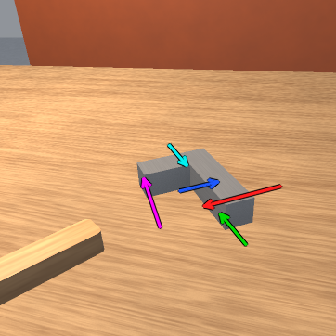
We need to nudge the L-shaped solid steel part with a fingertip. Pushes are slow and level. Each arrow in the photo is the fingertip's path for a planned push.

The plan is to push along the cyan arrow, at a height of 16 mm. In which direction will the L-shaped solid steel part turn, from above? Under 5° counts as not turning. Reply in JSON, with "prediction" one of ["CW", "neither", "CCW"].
{"prediction": "neither"}
